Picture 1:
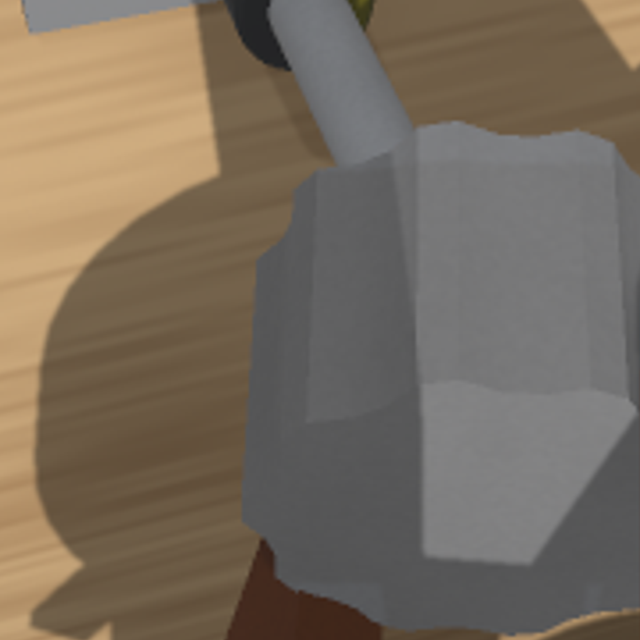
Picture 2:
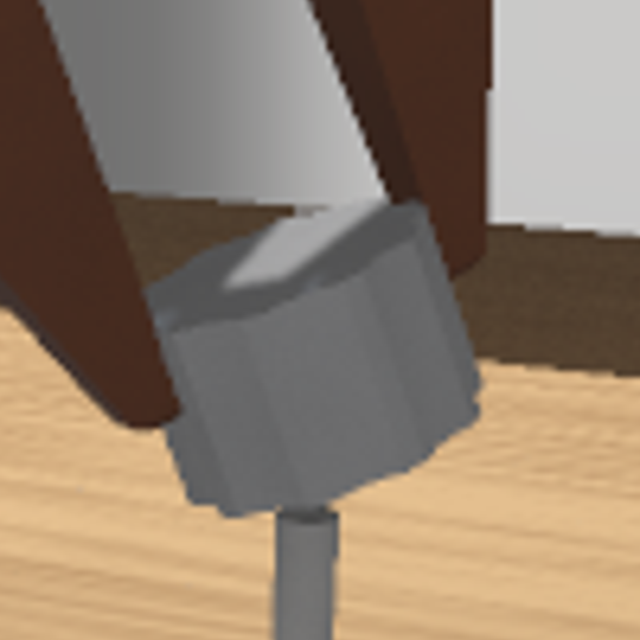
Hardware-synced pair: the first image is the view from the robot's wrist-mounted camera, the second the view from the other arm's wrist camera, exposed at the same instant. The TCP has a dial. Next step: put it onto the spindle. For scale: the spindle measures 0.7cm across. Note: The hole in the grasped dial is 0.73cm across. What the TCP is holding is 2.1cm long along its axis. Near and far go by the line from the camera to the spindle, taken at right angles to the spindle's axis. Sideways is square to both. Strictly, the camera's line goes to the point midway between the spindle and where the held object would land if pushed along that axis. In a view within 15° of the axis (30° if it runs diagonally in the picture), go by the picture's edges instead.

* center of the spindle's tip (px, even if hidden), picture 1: (409, 215)
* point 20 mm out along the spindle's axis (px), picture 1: (494, 386)
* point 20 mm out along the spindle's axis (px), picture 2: (314, 336)
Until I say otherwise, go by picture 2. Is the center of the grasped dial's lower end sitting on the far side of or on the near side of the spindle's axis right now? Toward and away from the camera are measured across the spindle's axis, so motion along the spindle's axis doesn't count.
near side
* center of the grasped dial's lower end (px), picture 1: (484, 286)
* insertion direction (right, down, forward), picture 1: [-0.31, -0.76, 0.57]
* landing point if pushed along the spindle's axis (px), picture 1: (447, 215)
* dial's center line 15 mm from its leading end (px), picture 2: (291, 315)
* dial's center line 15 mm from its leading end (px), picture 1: (486, 452)
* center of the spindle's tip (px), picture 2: (308, 513)
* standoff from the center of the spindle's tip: 8.8 mm
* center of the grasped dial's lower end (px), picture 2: (335, 442)
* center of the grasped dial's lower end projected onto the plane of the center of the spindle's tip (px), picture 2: (332, 520)
